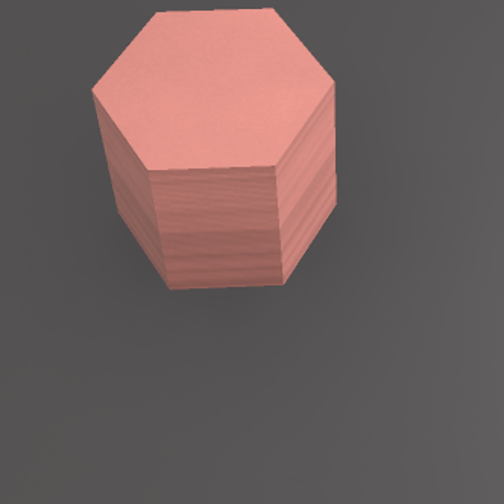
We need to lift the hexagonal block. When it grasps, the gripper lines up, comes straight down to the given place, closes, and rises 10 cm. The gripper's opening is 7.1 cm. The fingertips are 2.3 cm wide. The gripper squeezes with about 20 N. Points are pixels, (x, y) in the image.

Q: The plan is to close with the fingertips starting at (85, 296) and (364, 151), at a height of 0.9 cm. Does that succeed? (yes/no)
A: yes
